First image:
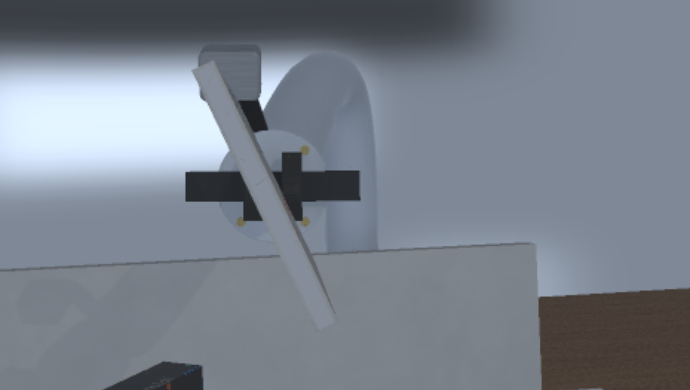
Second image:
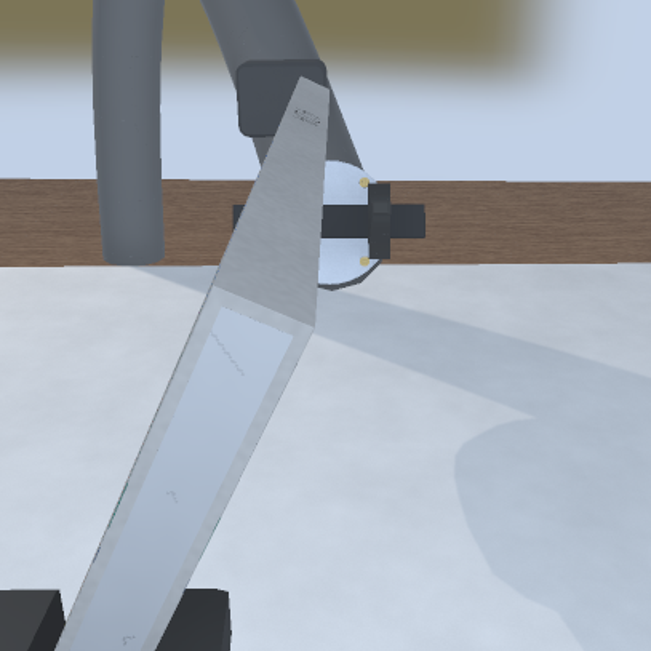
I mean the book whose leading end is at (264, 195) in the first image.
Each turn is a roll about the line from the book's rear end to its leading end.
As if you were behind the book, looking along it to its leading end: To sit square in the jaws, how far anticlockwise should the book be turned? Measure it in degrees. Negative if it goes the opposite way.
+25
